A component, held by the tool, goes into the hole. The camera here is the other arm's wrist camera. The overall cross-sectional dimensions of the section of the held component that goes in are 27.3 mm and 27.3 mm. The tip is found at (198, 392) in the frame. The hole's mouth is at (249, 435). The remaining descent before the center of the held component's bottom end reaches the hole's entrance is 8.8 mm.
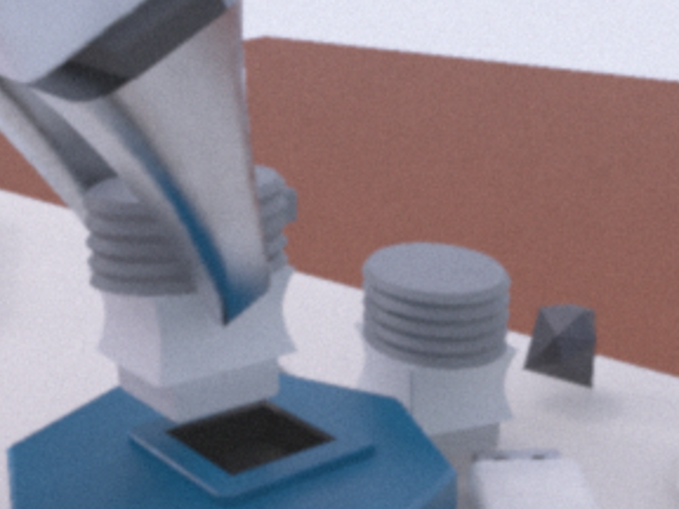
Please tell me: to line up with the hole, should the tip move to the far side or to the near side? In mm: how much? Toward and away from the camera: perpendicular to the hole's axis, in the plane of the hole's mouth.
near side, 6.3 mm
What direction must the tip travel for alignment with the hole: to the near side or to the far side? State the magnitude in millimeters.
near side, 6.3 mm
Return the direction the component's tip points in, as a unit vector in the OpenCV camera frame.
[0.04, 0.92, 0.38]
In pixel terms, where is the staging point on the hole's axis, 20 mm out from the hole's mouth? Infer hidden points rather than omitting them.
(246, 355)
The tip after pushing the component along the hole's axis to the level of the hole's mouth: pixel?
(200, 426)
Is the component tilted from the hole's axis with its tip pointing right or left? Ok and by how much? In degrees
0 degrees
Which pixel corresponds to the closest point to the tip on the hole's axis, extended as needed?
(248, 400)
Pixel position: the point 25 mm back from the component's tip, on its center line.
(191, 289)
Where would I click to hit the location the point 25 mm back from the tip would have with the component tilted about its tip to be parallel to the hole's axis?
(192, 291)
